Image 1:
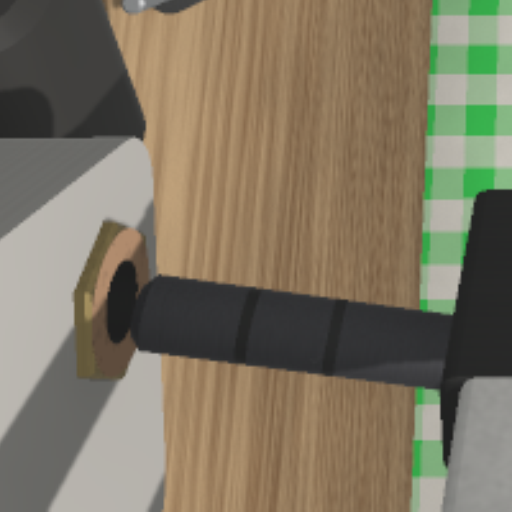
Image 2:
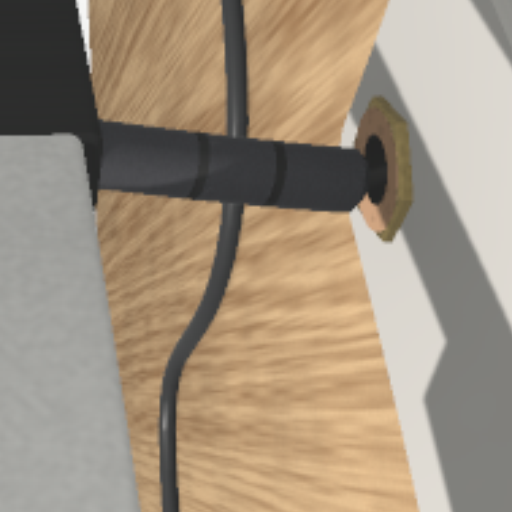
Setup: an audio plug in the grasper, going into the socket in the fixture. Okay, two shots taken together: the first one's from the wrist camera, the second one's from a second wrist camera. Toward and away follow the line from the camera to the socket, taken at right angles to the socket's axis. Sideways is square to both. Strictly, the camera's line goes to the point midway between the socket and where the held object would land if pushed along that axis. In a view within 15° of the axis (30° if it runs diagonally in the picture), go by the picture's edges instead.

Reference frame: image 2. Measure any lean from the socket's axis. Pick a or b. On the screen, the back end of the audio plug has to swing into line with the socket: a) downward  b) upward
a
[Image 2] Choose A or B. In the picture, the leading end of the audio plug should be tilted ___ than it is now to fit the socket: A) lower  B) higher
B
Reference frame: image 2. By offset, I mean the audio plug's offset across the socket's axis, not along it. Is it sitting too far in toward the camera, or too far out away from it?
Too far in toward the camera
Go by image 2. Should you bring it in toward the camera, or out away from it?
Out away from it
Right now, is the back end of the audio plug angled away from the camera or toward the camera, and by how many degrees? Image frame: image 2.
Toward the camera, 7 degrees
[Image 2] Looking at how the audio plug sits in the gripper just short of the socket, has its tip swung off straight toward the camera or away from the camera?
Its tip has swung 7° away from the camera.
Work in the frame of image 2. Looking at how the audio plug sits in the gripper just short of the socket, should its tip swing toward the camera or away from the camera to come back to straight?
Its tip should swing 7° toward the camera.
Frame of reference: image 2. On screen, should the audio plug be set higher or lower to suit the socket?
higher
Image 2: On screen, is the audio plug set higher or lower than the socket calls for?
lower
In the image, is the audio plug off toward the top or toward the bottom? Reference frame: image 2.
Bottom
